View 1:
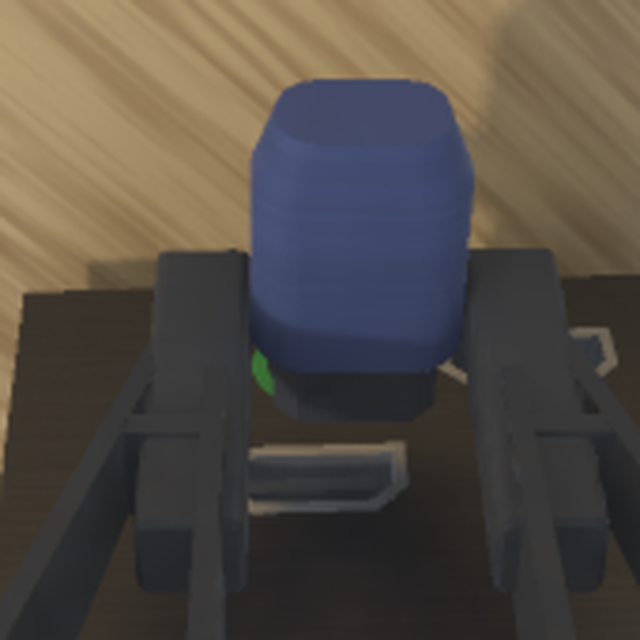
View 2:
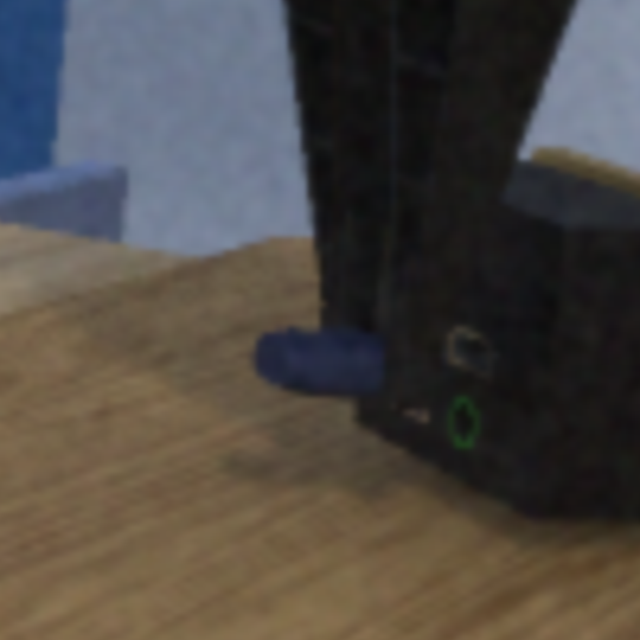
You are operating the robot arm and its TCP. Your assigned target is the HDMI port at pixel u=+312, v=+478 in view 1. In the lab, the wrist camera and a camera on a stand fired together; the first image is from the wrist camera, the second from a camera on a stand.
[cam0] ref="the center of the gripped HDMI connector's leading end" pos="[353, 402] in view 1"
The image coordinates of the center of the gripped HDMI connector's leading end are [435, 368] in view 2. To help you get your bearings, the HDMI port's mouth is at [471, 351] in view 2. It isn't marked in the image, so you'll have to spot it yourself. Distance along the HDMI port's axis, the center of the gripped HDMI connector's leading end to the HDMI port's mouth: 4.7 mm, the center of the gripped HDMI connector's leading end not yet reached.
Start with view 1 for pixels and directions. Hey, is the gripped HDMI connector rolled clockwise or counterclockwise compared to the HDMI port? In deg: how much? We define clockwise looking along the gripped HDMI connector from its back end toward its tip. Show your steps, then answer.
Across its tip, its midline runs from [272, 402] to [433, 402]
Matched to the HDMI port, that would run from [272, 404] to [433, 400]
So it's rolled about 2° clockwise
Final answer: clockwise, 2 deg
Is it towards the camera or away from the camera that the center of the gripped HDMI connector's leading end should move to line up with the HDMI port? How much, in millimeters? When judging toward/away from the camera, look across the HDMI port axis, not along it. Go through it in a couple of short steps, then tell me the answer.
View 1: tip at [353, 402], HDMI port at [312, 478]
View 2: tip at [435, 368], HDMI port at [471, 351]
Let g be the gap along the axis, d the offset away from view 1's camera, and s the offset to the right in view 1
s ≈ 3.4 mm
In view 1 it looks 6.3 mm out along the axis: 0.65 g + 0.76 d - 0.01 s = 6.3
In view 2 it looks 3.1 mm across the axis (down is positive): 0.95 d - 0.3 s = 3.1
Solving: g = 4.7 mm, d = 4.3 mm
Final answer: towards, 4.3 mm
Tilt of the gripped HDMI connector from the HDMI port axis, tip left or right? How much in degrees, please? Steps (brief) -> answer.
Tip at [353, 402]
30 mm back along its center line: [362, 139]
If it were straight, that would be at [359, 131]
The difference has a component of 2.9 px right
At about 12.89 px/mm, that's 2.9 / 12.89 = 0.2 mm
Its back end leans asin(0.2 / 30) = 0° that way
Final answer: 0 deg
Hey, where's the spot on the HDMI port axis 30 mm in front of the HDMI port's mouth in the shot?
[314, 214]
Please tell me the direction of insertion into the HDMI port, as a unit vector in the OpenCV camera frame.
[0.01, 0.85, 0.53]
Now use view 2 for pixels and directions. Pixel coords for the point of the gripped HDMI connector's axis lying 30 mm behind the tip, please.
[284, 361]
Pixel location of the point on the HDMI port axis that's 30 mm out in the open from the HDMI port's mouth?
[319, 349]
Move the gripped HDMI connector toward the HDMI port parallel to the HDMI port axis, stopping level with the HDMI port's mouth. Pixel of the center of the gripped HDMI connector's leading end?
[458, 368]
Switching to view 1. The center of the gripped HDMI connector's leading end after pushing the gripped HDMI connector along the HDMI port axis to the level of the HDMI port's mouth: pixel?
[352, 439]
